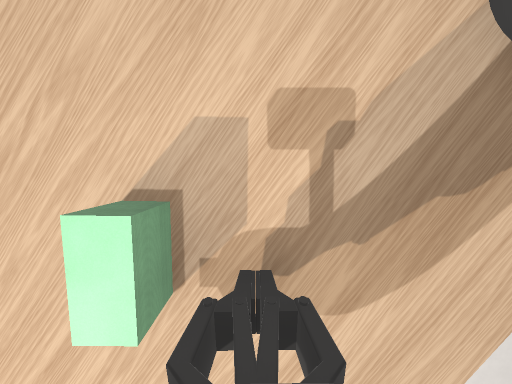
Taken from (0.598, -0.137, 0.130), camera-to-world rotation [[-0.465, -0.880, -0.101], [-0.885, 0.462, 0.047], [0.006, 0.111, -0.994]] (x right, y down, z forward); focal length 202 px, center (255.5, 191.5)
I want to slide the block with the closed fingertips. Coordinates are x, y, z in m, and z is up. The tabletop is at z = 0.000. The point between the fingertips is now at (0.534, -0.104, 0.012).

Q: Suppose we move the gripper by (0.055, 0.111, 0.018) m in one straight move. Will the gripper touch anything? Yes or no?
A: Yes

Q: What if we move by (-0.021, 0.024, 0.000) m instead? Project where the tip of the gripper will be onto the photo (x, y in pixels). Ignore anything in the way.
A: (237, 330)
